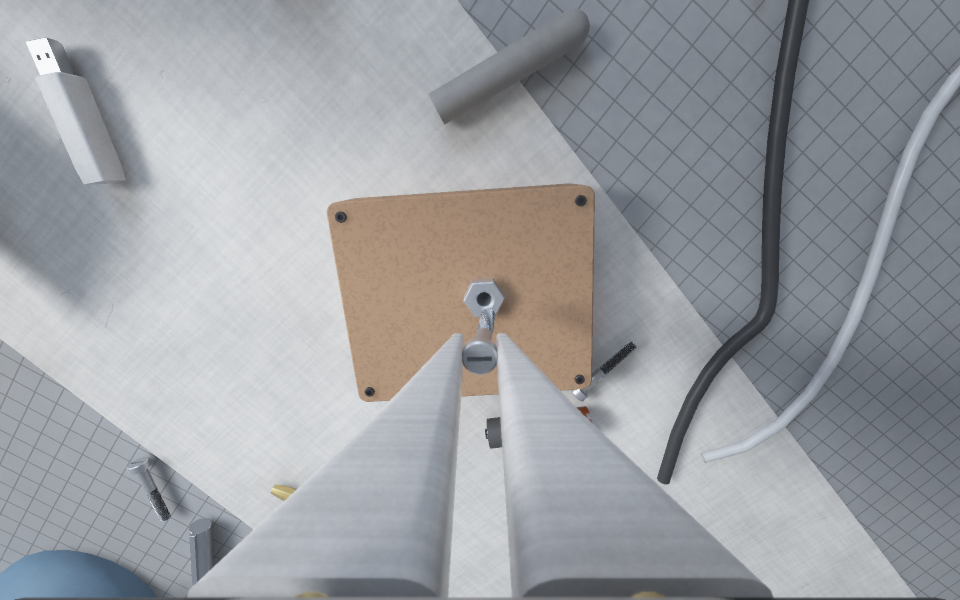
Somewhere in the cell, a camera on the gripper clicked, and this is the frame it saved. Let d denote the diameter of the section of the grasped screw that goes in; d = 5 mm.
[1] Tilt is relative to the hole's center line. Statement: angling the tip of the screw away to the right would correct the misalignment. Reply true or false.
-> false
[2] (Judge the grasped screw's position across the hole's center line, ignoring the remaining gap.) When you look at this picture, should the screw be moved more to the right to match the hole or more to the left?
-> left
